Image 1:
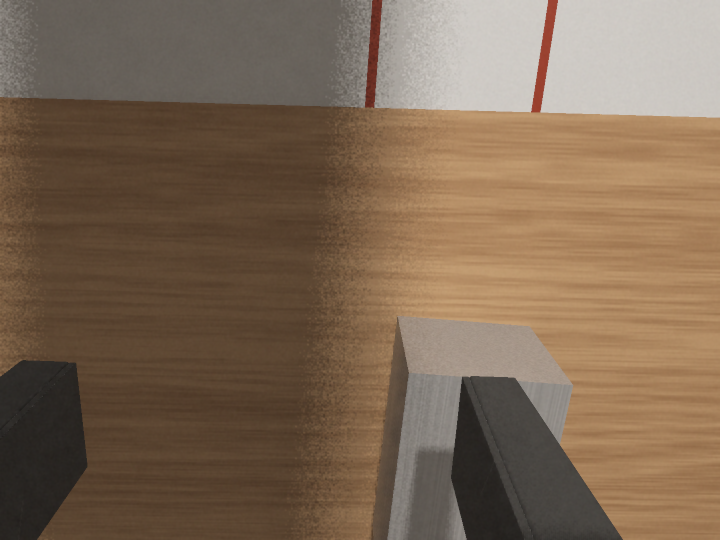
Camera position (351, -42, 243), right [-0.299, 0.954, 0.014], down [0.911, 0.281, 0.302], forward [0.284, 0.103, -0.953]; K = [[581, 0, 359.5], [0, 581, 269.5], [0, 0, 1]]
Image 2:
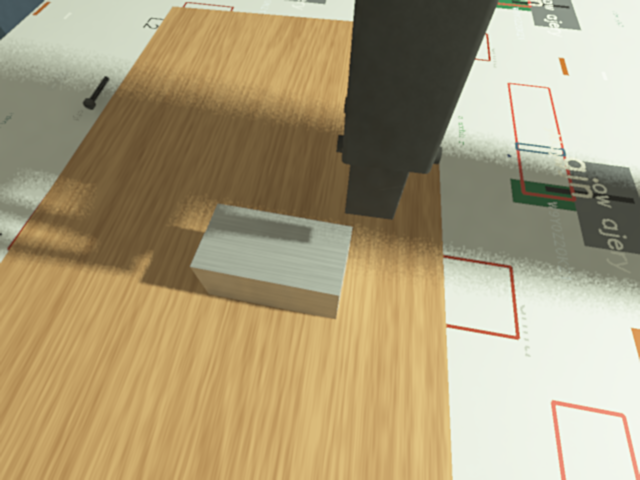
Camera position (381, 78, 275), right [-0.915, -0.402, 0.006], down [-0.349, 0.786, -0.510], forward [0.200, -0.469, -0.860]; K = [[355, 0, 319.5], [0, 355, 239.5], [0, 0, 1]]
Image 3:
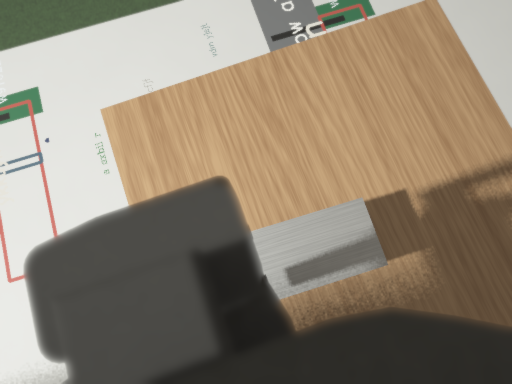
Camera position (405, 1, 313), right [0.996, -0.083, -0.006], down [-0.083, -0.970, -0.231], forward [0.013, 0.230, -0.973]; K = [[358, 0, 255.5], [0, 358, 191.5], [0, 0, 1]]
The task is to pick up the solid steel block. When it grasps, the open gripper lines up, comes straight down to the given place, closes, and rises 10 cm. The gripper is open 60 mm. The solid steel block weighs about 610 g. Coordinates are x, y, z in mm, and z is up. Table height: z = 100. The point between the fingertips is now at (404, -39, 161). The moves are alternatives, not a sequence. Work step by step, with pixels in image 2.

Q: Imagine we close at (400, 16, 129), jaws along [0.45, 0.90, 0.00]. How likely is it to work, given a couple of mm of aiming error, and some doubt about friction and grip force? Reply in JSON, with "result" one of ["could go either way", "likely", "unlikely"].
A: Open fingertips: (282, 325) and (383, 245)
Their height above the table: 29 mm
Way in: clear.
The fingers overlap it by 3 mm from their tips.
They meet a corner or a slope.
That's too steep for friction to hold.
Answer: {"result": "unlikely"}

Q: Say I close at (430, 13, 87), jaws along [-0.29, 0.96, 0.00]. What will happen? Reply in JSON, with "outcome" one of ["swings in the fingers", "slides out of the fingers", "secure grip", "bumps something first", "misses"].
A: Open fingertips: (275, 340) and (293, 242)
Their height above the table: -13 mm
Way in: a finger hits the table at (290, 338).
Answer: {"outcome": "bumps something first"}

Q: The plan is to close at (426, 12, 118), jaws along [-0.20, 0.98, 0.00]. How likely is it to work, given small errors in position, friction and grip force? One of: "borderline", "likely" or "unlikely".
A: Open fingertips: (271, 323) and (302, 216)
Their height above the table: 18 mm
Way in: clear.
The fingers overlap it by 15 mm from their tips.
Width at the pads: 35 mm
Once gripped, the pads press on it head-on.
Weight: about 610 g
Center of mass: (277, 262), 6 mm horizontally from the middle of where it's gripped
The pads can hold that.
Answer: likely

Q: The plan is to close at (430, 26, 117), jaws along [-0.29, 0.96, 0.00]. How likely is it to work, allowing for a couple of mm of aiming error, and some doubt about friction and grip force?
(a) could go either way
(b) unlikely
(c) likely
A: Open fingertips: (254, 349) and (279, 234)
Their height above the table: 17 mm
Way in: a finger hits the solid steel block at (258, 215).
Answer: b

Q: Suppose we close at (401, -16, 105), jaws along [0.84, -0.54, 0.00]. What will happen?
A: Open fingertips: (324, 212) and (389, 293)
Their height above the table: 5 mm
Way in: clear.
The fingers overlap it by 27 mm from their tips.
They meet a corner or a slope.
That's too steep for friction to hold.
Answer: It slips out as the fingers close.
